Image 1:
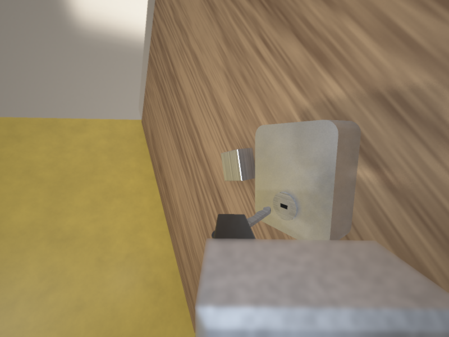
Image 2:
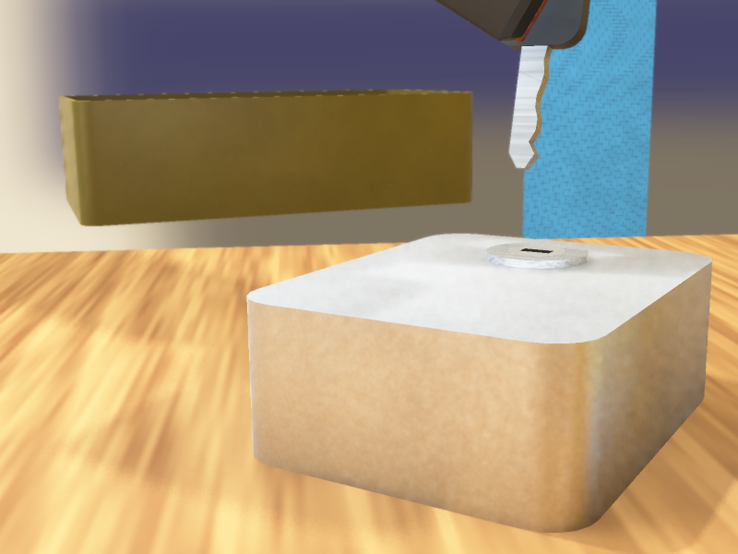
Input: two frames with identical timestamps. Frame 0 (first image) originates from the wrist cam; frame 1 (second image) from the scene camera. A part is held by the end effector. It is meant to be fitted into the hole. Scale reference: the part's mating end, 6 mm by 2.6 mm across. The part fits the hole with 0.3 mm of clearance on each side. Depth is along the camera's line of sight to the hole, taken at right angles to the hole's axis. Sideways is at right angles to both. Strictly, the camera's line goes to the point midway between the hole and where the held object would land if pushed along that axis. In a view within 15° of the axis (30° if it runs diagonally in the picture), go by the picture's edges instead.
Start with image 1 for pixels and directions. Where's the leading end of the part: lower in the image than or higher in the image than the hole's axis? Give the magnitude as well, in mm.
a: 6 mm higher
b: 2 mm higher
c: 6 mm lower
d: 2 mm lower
b

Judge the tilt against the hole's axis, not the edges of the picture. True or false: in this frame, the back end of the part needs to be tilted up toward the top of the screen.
True

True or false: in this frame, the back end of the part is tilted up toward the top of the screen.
False

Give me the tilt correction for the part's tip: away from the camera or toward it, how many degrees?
Away from the camera, 8°

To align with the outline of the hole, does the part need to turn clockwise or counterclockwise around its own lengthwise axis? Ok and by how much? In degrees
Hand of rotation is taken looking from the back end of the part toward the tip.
Hard to tell from this view: probably between 10° clockwise and 19° counterclockwise. I'd look again from closer, or from another side.
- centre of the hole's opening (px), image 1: (283, 206)
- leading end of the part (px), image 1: (269, 208)
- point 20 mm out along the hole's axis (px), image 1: (265, 213)
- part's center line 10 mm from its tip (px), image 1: (259, 215)
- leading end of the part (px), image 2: (523, 168)
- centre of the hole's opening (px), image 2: (536, 251)
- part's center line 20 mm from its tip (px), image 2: (534, 72)
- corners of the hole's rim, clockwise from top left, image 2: (519, 250), (525, 248), (554, 251), (548, 253)
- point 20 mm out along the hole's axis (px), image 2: (538, 155)
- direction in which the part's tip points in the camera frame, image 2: [-0.12, 0.99, 0.00]
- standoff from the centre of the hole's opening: 18 mm
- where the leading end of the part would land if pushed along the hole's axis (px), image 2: (521, 252)
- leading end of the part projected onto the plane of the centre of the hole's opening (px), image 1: (286, 202)
